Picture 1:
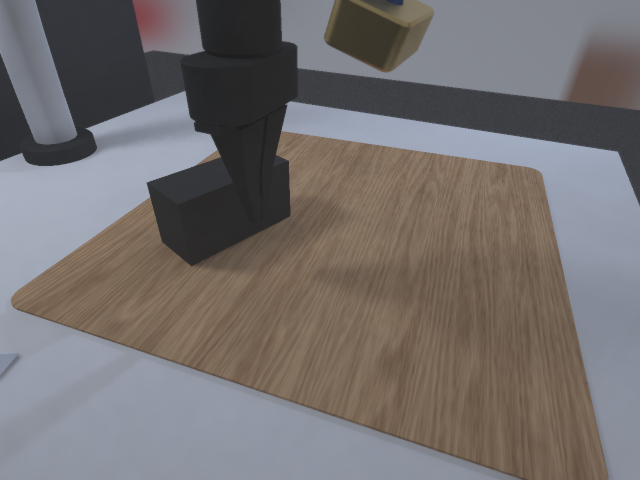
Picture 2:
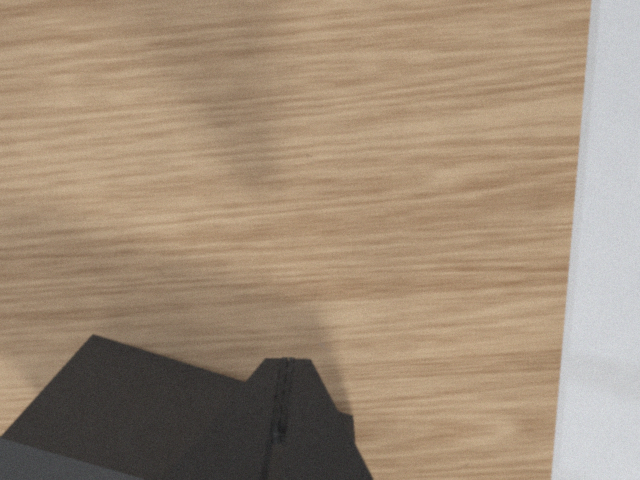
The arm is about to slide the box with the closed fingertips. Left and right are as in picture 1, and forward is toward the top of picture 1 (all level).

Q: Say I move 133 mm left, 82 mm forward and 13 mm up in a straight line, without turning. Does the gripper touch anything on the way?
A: Yes.
